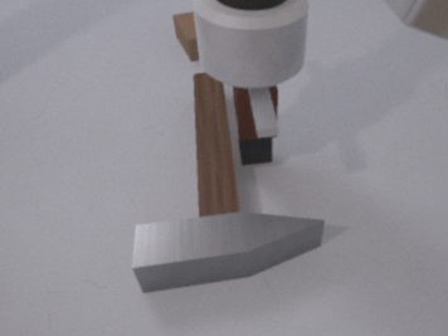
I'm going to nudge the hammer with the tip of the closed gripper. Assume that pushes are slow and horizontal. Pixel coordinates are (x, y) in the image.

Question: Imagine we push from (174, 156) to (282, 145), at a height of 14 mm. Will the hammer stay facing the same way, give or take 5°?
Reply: No.
